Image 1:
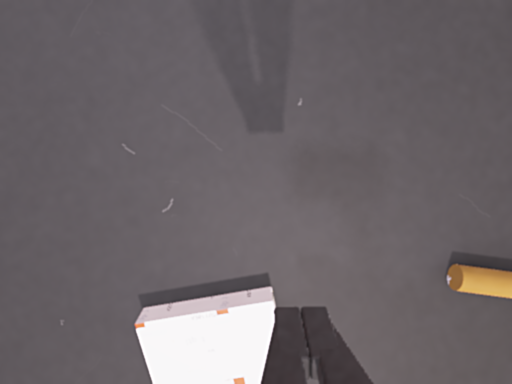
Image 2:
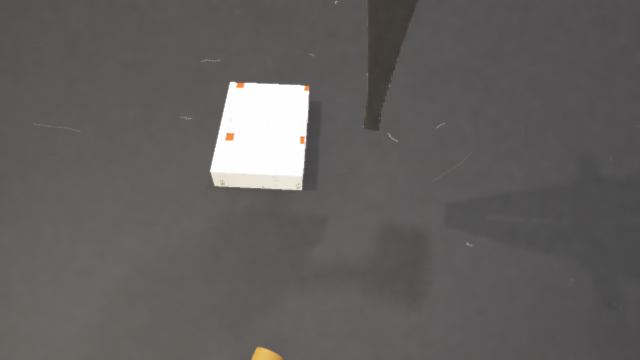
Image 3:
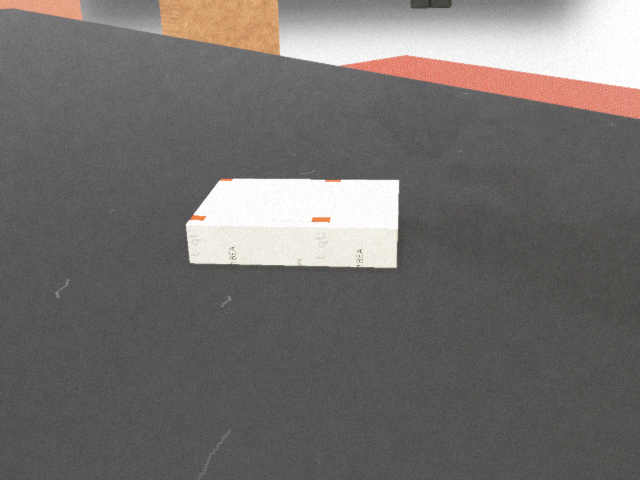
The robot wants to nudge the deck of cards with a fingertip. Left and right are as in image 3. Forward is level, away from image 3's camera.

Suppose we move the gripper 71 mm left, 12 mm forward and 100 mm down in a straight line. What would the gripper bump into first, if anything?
The table
